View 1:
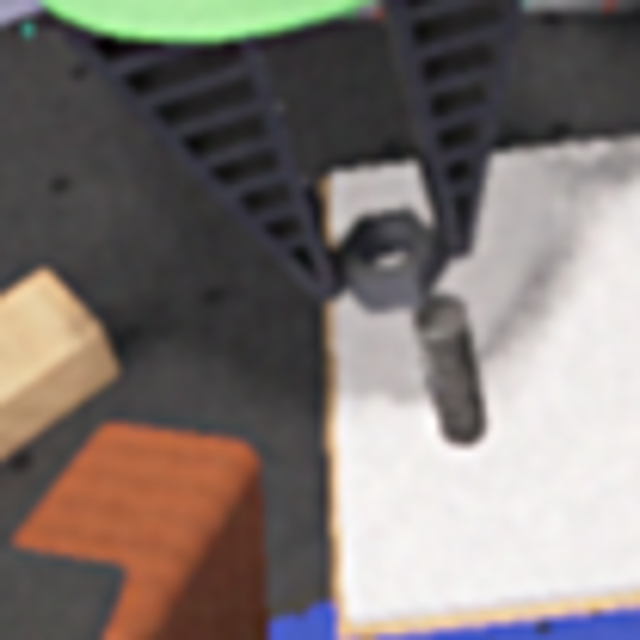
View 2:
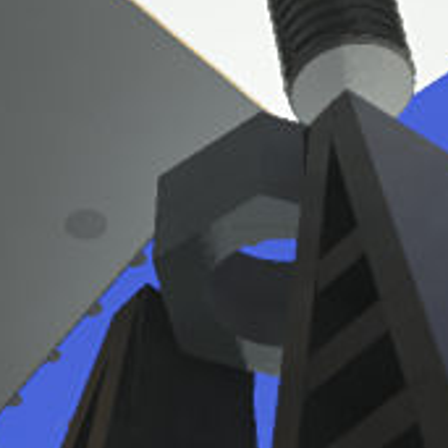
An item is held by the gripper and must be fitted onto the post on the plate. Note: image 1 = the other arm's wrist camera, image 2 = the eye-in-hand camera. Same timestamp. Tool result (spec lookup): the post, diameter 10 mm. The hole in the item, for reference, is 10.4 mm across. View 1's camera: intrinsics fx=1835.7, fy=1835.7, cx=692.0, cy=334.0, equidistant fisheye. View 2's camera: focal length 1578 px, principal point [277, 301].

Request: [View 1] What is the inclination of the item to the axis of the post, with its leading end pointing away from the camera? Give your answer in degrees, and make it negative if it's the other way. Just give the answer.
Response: -8
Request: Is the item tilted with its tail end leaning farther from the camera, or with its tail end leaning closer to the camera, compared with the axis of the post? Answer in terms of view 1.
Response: farther
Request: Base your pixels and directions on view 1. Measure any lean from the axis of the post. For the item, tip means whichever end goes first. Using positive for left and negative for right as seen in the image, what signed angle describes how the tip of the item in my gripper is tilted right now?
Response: -3°
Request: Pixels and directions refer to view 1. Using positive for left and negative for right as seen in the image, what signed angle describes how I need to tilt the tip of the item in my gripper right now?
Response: 3°
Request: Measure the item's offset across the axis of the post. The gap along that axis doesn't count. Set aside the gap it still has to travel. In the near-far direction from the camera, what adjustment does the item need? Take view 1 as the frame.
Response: Move it nearer the camera.
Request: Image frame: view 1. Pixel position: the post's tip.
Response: [439, 314]
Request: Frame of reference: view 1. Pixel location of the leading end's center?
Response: [395, 278]
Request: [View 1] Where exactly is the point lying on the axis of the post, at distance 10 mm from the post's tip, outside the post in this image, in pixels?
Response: [432, 280]
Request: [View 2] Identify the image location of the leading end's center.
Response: [283, 208]
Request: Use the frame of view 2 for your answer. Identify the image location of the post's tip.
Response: [352, 91]
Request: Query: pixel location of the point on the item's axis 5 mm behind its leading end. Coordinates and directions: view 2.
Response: [283, 258]
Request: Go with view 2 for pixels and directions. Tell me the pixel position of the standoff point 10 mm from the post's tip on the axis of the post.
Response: [375, 188]
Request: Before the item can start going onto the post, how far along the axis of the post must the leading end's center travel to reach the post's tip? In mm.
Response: 9 mm
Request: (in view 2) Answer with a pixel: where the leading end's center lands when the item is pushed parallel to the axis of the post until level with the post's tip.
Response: [267, 122]
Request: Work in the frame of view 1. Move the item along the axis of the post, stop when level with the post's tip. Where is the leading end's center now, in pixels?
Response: [402, 309]
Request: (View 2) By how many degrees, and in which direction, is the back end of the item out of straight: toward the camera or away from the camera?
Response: 5°, toward the camera
